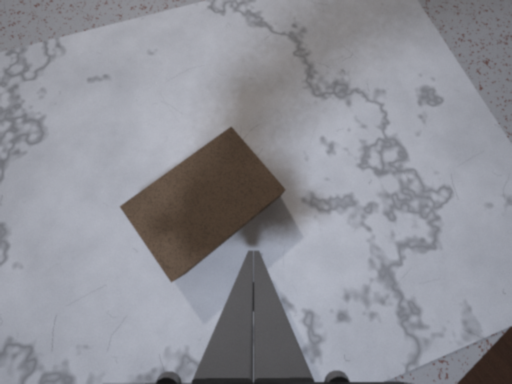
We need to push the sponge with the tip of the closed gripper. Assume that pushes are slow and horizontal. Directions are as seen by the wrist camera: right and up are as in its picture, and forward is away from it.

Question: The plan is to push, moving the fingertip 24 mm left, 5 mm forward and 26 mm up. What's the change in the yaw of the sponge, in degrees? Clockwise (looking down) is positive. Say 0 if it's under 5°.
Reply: 0

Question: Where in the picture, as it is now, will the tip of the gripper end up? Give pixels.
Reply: (220, 217)
